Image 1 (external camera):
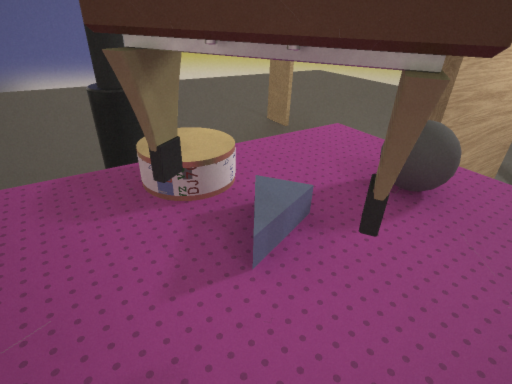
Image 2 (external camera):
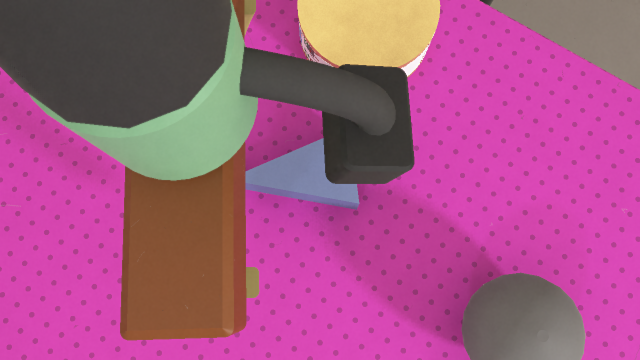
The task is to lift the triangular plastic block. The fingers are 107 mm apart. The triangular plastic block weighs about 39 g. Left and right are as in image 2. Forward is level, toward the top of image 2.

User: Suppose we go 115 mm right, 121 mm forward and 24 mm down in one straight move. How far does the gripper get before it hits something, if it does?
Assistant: About 99 mm
